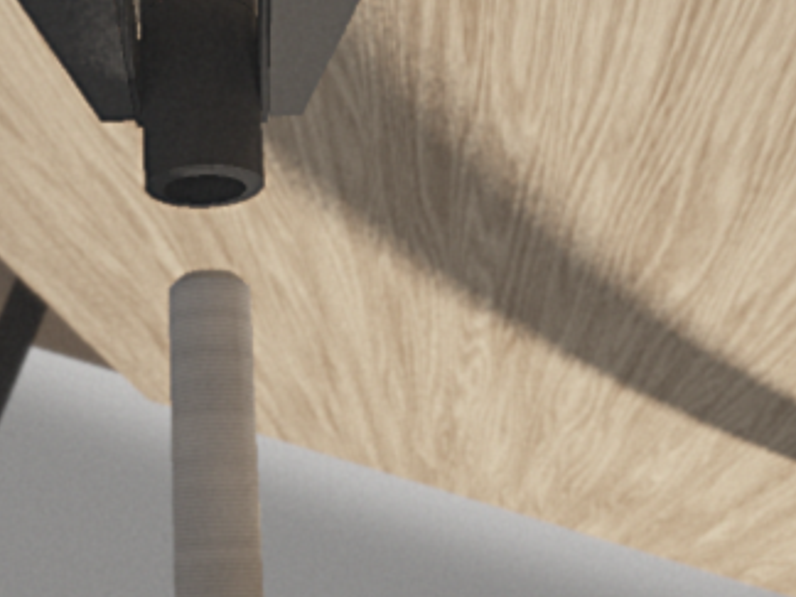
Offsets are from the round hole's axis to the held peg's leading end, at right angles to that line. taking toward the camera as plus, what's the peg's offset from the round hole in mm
-2.6 mm

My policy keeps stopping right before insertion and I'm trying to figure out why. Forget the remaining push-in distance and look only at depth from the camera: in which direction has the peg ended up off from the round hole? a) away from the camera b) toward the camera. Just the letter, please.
a

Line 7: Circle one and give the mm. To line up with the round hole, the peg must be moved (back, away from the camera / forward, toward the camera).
Forward, toward the camera, 2.6 mm
